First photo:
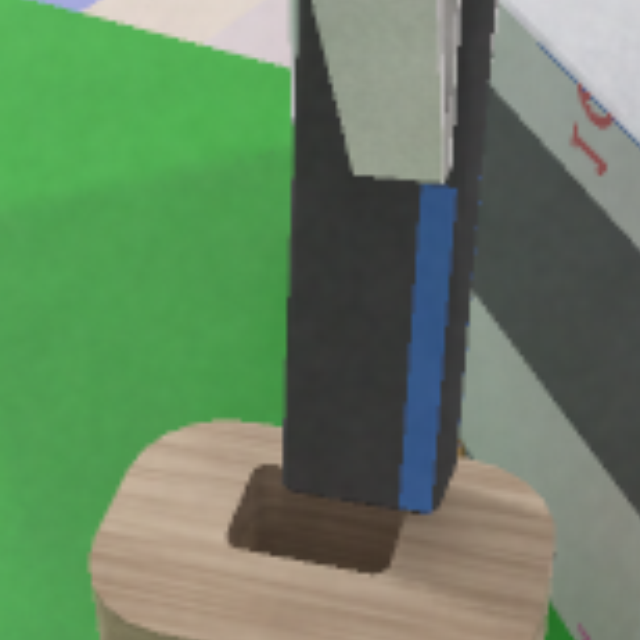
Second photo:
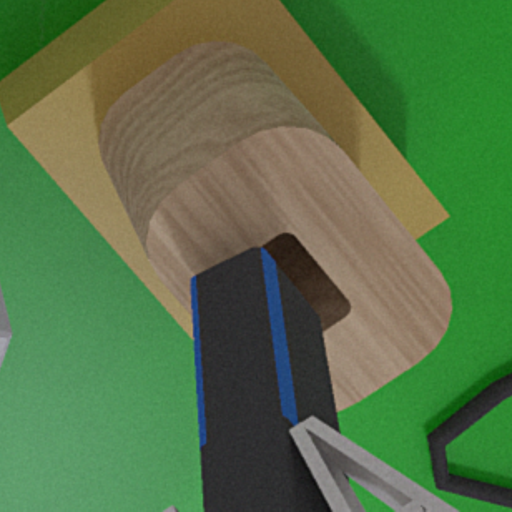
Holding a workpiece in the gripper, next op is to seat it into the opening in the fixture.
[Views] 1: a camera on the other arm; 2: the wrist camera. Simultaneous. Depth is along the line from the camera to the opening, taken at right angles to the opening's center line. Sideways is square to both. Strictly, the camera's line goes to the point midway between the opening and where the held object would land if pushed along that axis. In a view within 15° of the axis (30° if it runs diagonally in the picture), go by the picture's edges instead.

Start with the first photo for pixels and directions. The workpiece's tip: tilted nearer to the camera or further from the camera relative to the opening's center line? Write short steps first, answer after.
If it were straight, the workpiece would be seen about 46° from end-on
It's seen about 61° from end-on
Its tail end leans 61 - 46 = 15° further from the camera, so its tip points nearer to the camera
=> nearer

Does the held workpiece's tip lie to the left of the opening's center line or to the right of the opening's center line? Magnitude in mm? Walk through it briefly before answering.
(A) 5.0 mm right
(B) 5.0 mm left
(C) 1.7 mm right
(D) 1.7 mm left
Tip at (369,480), opening at (318,517)
Gap along the axis ≈ 3.1 mm
Pushed straight in, it lands at (369,503)
Its miss has a component of 50.8 px to the right
Scale that way ≈ 10.1 px/mm
Offset = 50.8 / 10.1 = 5.0 mm
=> A

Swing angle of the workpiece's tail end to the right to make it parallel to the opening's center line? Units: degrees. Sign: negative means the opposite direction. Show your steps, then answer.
Tip at (369,480)
30 mm back along its center line: (387,189)
If it were straight, that would be at (372,228)
The difference has a component of 16.7 px to the right
At about 11.32 px/mm, that's 16.7 / 11.32 = 1.5 mm
Its tail end leans asin(1.5 / 30) = 3° that way, so its tip points to the left
=> -3

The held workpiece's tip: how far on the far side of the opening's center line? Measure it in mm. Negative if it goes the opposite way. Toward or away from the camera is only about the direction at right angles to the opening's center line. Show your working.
The first photo: tip at (369,480), opening at (318,517)
The second photo: tip at (254,296), opening at (285,294)
Let g be the gap along the axis, d the offset away from the first photo's camera, and s the offset to the right in the first photo
s ≈ 5.0 mm
In the first photo it looks 3.5 mm out along the axis: 0.71 g + 0.7 d - 0.02 s = 3.5
In the second photo it looks -3.7 mm across the axis (right is positive): -0.94 d - 0.35 s = -3.7
Solving: g = 3.0 mm, d = 2.1 mm
=> +2.1

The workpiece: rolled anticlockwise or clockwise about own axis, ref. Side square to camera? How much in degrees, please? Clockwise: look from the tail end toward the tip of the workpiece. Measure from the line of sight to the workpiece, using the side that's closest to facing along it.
clockwise, 12 deg

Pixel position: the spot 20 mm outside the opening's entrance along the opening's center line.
(316,360)

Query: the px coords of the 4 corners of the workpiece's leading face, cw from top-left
(315,447), (448,469), (428,516), (289,491)

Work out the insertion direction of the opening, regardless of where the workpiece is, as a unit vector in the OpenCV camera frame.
[0.06, 0.77, 0.63]

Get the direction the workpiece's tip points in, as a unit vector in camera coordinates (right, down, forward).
[-0.01, 0.91, 0.42]

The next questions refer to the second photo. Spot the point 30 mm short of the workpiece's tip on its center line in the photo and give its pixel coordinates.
(273,456)

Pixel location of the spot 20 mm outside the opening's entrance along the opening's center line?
(334,372)

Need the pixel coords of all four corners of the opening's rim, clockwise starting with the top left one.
(213,279), (288,227), (356,309), (282,359)

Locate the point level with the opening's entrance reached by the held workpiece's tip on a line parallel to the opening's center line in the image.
(248,286)

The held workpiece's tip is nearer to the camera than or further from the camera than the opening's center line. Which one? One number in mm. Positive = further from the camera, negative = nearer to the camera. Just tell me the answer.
-3.9

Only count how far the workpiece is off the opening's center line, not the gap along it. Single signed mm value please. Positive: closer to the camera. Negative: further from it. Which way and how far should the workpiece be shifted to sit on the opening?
-3.9
